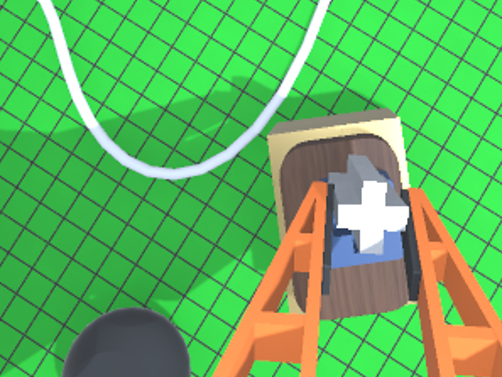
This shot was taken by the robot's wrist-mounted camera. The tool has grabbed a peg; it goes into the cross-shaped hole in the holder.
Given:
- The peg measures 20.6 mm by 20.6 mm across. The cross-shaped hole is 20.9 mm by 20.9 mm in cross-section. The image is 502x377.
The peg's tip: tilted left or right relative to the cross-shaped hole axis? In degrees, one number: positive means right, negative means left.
-4

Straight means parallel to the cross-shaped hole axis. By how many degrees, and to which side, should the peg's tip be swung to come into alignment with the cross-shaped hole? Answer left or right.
4 degrees, right

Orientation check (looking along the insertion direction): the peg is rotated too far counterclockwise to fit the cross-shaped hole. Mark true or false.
False

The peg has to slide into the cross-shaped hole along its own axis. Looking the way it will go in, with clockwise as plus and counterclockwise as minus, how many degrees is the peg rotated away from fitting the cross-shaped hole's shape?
+11°

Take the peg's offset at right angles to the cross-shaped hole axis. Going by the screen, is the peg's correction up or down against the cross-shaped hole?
The correction is down on the screen.

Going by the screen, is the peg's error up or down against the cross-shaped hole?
The error is up on the screen.

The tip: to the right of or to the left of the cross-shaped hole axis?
Left

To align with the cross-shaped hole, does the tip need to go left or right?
Right

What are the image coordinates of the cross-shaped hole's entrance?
(359, 224)

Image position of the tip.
(355, 182)

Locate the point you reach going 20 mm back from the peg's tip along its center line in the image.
(362, 196)

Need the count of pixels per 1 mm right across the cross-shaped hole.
2.7

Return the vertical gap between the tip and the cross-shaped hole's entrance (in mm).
0.8

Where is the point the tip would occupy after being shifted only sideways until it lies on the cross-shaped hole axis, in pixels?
(359, 224)

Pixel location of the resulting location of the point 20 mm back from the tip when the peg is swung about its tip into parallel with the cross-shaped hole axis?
(358, 196)

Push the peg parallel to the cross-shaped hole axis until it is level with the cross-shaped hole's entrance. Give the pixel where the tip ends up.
(355, 182)

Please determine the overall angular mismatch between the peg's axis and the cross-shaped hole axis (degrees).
4
